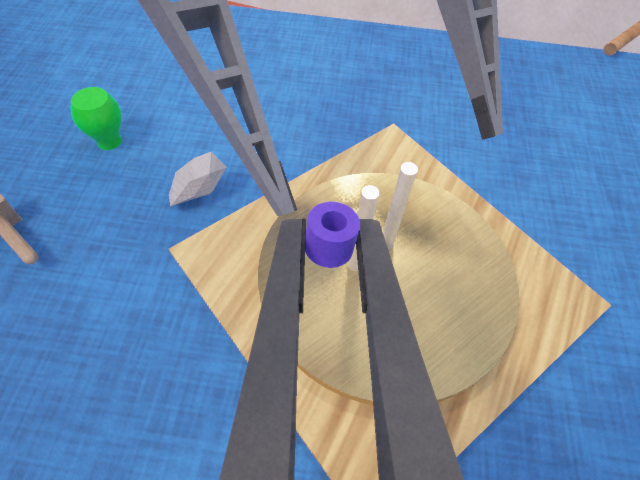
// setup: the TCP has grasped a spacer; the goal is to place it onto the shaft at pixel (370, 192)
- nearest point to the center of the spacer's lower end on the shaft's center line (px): (373, 178)
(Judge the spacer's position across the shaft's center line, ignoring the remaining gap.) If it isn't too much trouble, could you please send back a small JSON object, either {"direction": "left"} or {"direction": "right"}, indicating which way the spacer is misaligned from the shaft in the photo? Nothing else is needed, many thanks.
{"direction": "left"}
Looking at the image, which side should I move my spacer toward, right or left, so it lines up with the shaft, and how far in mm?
Right, 11.0 mm
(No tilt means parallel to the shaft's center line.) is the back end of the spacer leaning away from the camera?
yes
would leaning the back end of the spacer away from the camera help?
no
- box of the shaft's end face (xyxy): [361, 185, 379, 199]
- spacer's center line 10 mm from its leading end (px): (332, 228)
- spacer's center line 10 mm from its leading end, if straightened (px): (330, 230)
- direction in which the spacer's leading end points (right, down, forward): [-0.10, 0.61, 0.78]
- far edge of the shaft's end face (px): (371, 185)
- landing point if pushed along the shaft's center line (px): (327, 260)
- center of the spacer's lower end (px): (328, 248)
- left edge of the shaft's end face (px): (361, 190)
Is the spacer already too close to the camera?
Yes
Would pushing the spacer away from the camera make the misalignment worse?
No
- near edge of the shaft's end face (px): (369, 199)
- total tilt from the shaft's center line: 6 degrees
